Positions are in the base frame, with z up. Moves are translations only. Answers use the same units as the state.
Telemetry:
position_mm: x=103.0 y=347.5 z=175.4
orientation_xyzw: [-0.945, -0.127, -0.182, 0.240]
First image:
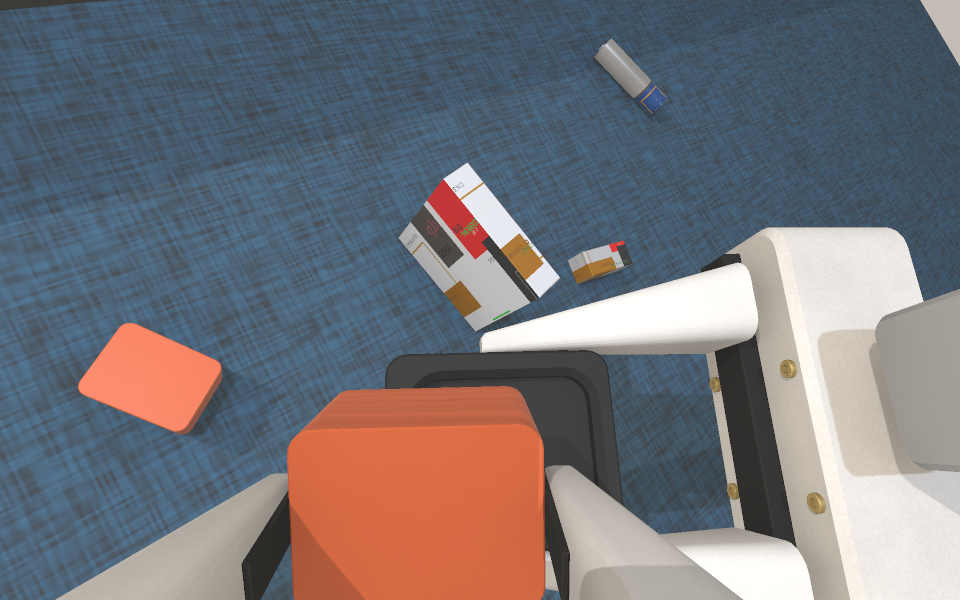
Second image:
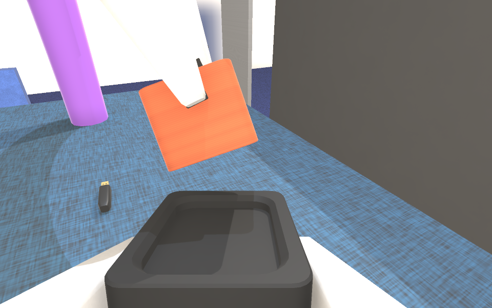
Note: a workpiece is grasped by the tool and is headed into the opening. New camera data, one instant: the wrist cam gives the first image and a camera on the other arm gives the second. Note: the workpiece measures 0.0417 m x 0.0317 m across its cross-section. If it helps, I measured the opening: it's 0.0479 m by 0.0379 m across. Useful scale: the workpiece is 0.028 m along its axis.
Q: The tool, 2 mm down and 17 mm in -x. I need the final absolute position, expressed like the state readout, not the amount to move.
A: x=86.0 y=347.5 z=173.4
